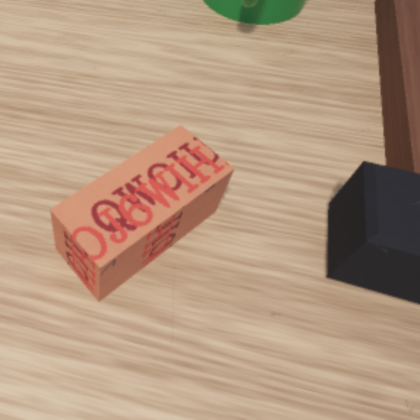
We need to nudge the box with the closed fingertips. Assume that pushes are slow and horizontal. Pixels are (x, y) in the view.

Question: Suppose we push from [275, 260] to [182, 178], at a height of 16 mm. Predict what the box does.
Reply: It slides, and turns counterclockwise by about 30° (seen from above).
